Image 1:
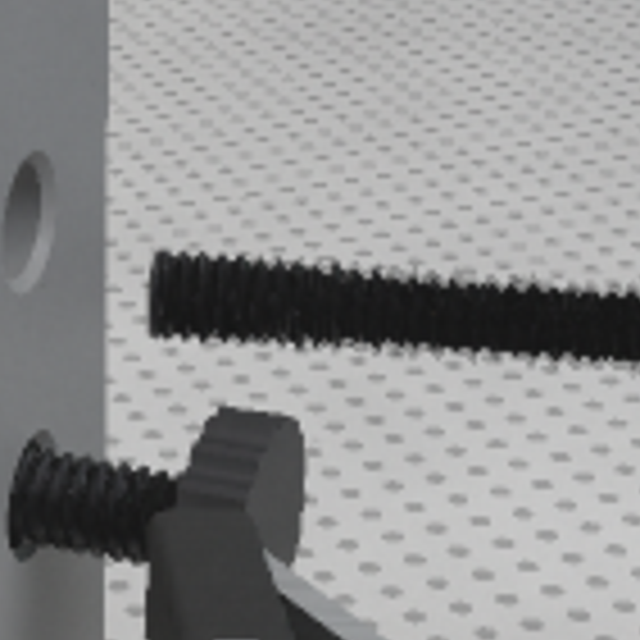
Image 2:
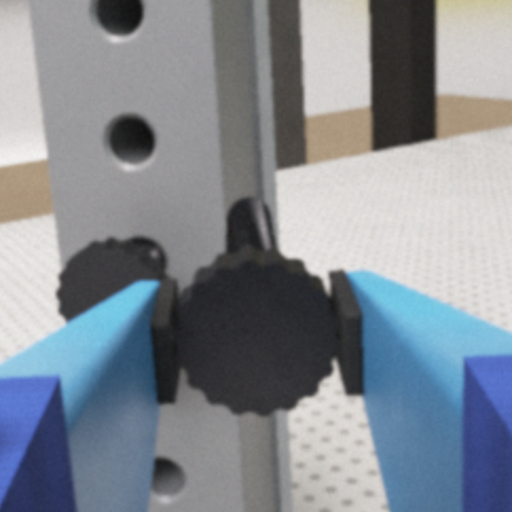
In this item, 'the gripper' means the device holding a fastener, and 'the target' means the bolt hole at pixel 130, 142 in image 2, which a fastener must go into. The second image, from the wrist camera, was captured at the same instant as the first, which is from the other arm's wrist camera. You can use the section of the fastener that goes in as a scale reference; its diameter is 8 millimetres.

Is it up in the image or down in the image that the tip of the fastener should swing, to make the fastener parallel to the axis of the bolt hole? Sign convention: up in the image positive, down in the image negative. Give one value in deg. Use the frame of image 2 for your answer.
1

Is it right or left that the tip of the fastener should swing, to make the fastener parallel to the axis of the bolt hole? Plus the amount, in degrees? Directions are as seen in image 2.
10° right

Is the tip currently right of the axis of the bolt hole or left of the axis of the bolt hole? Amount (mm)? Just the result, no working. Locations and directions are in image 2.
22.2 mm right

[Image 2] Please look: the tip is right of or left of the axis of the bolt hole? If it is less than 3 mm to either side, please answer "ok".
Right

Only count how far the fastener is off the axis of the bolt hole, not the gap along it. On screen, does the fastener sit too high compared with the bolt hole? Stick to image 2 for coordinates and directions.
No

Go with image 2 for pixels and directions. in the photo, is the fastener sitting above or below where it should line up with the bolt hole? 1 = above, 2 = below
2
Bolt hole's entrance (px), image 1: [29, 222]
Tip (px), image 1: [154, 293]
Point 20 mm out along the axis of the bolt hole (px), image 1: [287, 258]
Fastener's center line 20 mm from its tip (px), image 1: [391, 311]
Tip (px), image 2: [248, 217]
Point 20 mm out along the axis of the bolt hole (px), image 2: [93, 165]
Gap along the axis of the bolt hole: 2.4 mm
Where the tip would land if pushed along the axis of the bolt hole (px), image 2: [251, 214]
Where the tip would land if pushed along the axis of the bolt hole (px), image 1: [127, 289]
